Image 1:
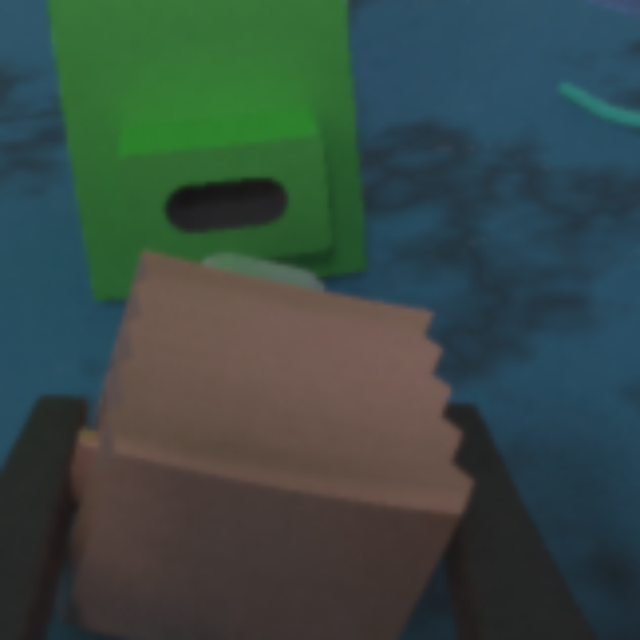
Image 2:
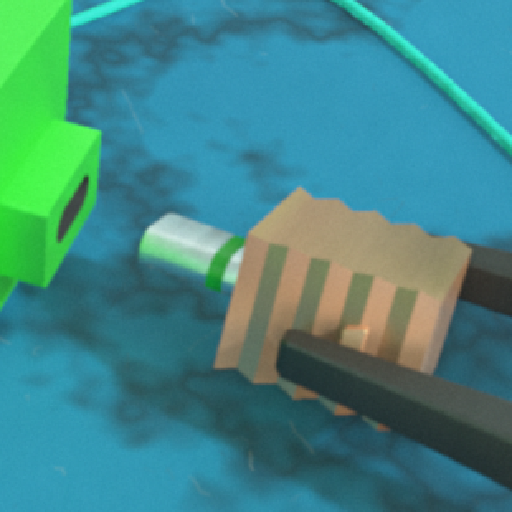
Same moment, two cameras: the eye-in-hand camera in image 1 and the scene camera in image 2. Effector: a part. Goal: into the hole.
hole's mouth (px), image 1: (226, 205)
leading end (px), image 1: (259, 283)
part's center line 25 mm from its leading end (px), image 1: (257, 383)
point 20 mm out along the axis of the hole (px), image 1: (235, 270)
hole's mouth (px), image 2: (73, 208)
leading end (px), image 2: (154, 237)
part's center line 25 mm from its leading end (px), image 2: (266, 276)
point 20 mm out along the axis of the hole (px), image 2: (162, 234)
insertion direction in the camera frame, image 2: [-0.92, -0.26, 0.31]
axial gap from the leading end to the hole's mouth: 17.5 mm
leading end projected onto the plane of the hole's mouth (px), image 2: (77, 215)
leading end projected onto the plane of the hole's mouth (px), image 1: (249, 226)
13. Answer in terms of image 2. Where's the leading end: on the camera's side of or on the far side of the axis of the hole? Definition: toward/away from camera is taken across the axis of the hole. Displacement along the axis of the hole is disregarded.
far side
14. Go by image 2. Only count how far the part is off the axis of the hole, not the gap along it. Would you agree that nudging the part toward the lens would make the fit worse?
No
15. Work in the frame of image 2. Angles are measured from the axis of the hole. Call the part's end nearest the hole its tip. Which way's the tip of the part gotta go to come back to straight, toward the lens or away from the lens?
Toward
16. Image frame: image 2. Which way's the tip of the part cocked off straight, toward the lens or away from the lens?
Away
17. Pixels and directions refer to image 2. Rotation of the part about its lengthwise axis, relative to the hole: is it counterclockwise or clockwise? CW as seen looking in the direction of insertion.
clockwise
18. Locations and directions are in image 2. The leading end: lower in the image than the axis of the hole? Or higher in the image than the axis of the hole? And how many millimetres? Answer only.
1.1 mm lower
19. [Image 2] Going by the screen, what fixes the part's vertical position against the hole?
Bring it higher
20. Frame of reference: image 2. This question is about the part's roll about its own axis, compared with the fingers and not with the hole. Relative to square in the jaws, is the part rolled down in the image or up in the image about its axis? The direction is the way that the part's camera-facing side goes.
up
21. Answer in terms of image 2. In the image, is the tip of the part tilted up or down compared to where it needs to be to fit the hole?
up
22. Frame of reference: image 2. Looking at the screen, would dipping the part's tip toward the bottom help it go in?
Yes
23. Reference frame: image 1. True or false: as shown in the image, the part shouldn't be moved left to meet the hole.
False
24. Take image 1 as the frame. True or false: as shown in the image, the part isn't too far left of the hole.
True
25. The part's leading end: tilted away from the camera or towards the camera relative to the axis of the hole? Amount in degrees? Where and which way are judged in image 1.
1° away
